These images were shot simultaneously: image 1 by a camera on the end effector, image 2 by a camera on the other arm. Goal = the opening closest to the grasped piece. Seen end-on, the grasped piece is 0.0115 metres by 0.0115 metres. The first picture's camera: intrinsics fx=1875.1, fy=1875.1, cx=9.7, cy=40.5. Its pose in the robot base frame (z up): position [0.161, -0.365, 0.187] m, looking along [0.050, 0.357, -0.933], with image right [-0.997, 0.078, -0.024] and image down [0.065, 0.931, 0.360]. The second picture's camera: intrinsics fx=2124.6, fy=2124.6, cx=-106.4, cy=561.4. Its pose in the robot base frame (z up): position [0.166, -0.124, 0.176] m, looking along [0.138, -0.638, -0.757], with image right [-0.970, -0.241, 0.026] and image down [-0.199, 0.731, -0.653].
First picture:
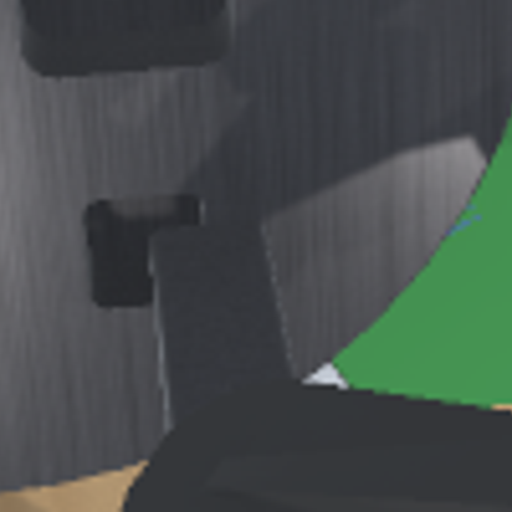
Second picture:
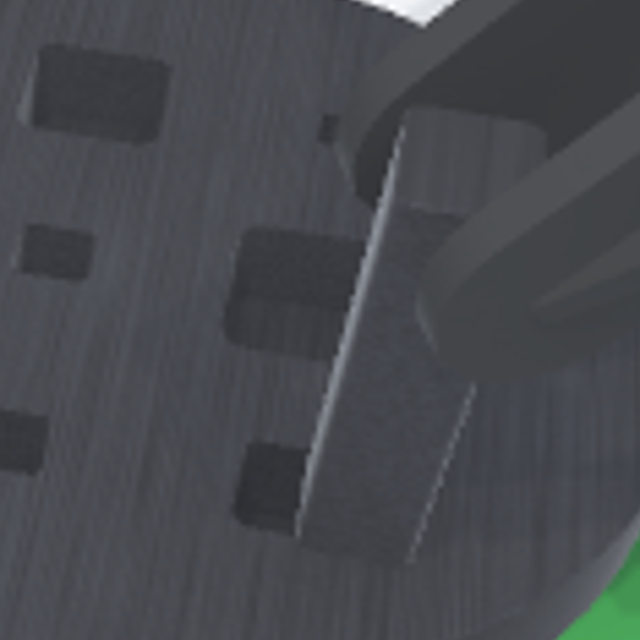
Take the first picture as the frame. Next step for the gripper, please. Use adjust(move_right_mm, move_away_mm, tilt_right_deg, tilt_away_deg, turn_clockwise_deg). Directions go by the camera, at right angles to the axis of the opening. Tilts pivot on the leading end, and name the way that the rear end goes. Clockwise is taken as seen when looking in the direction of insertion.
adjust(-6.0, -2.5, 0, -7, -1)

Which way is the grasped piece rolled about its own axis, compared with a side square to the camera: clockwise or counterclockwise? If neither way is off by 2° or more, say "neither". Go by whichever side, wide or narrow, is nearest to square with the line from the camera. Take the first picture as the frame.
Clockwise

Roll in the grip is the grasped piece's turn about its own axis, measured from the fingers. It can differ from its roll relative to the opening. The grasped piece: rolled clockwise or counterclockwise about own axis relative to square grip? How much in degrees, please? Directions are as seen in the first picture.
Clockwise, 27.4°
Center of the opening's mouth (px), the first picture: (146, 251)
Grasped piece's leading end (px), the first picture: (209, 270)
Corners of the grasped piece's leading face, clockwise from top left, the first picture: (149, 227), (265, 218), (269, 313), (155, 321)
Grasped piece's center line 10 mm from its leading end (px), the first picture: (218, 331)
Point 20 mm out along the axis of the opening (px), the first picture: (156, 354)
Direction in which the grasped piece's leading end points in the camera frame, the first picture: [0.01, -0.48, 0.88]
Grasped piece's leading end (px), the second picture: (358, 512)
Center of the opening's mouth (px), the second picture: (297, 491)
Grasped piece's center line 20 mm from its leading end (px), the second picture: (398, 387)
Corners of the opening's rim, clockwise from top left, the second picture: (243, 438), (363, 459), (353, 546), (230, 524)
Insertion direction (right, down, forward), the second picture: [-0.03, 0.65, 0.76]
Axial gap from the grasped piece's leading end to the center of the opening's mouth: 0.9 mm
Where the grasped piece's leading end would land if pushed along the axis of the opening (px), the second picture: (356, 518)
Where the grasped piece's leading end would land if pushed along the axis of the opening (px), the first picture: (209, 266)
